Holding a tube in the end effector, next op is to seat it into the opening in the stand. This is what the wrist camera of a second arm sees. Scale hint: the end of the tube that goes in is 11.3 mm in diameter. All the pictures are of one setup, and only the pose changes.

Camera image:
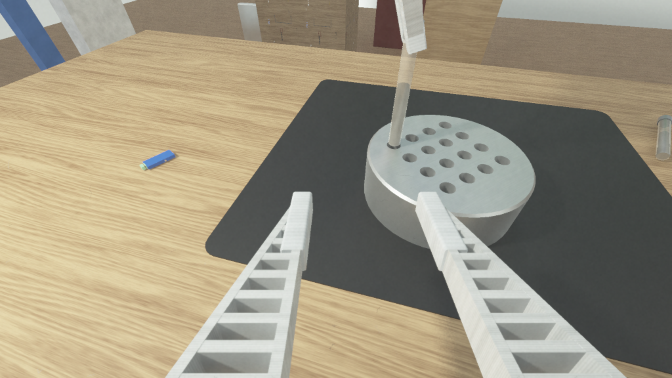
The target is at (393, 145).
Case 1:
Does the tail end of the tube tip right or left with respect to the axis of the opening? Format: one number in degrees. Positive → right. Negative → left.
0
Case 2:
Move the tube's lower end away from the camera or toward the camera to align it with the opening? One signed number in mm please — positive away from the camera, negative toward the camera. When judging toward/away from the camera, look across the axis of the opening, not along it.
0.0
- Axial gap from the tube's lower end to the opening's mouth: 1.9 mm

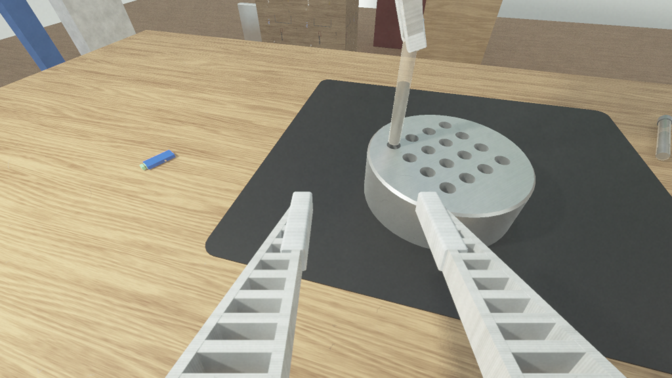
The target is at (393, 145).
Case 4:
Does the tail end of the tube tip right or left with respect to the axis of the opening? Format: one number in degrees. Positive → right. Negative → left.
0
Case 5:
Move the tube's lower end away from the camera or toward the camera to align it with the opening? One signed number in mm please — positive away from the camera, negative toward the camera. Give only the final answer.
-0.7
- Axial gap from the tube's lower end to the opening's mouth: 2.7 mm

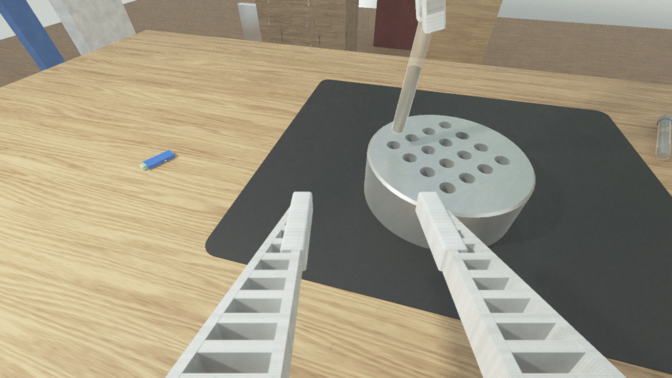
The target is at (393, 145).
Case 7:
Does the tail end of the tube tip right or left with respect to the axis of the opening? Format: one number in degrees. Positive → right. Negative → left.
5
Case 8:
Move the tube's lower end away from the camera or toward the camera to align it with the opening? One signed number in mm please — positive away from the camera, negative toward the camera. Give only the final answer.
3.6
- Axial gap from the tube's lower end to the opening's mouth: 18.3 mm

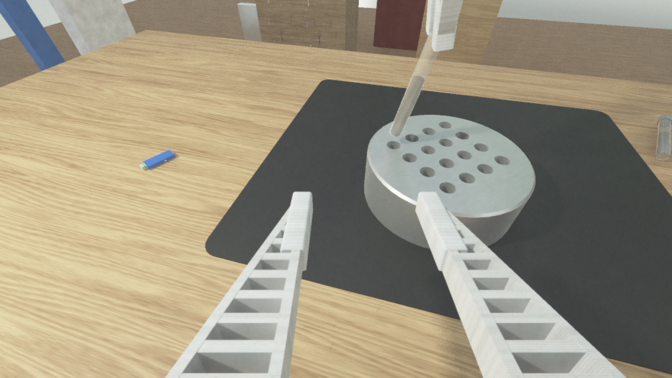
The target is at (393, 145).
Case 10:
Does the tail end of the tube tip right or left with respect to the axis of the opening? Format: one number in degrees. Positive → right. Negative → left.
11
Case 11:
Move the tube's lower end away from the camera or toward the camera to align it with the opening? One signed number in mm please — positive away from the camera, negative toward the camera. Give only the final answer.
-3.0
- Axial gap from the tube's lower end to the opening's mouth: 10.6 mm

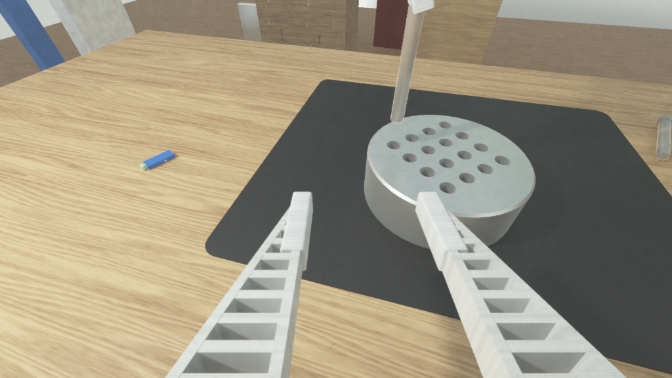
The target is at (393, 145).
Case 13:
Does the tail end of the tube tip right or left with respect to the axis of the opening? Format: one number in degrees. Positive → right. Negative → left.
1
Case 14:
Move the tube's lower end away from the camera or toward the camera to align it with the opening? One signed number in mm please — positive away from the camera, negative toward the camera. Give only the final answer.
1.1
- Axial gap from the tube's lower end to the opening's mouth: 27.3 mm

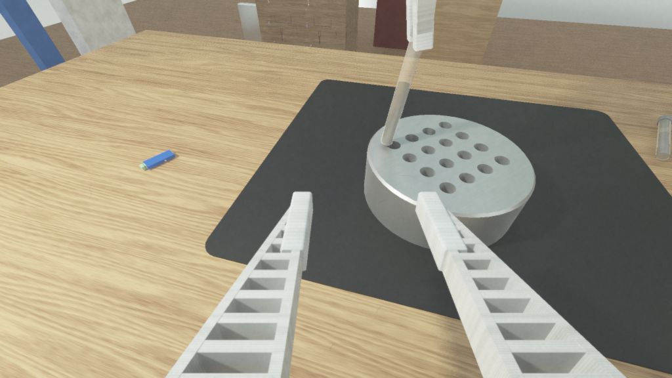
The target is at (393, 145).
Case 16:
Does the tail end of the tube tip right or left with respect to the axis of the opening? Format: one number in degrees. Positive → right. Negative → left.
8
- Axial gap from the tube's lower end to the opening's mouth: 2.5 mm

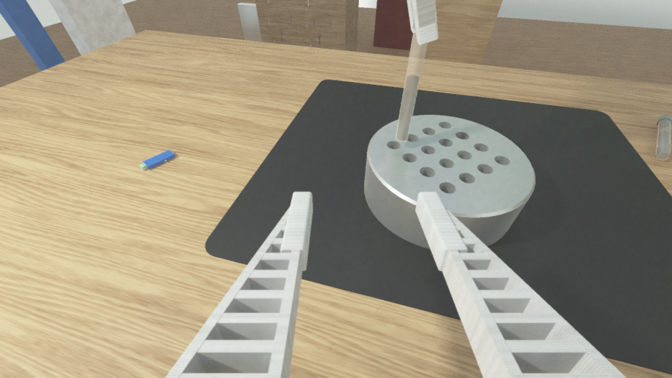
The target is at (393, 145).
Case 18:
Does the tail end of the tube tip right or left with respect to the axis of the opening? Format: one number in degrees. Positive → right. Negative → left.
0
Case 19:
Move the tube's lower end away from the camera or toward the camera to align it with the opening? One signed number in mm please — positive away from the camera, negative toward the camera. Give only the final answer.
2.5
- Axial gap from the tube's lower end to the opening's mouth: 9.8 mm

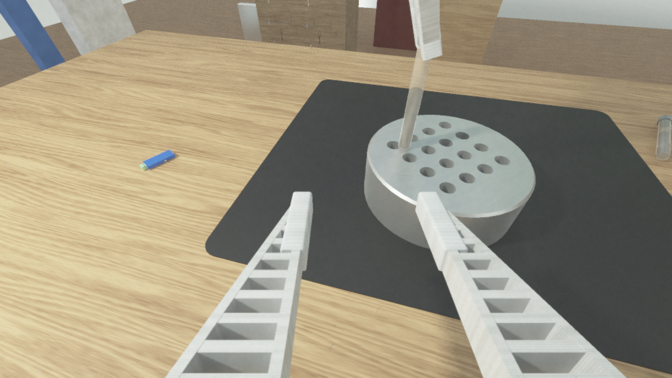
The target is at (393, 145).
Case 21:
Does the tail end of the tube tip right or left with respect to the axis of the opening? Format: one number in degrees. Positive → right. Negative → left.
1
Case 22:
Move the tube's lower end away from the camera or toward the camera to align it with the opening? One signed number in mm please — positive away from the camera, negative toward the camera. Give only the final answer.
1.0
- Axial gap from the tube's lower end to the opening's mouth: 0.4 mm
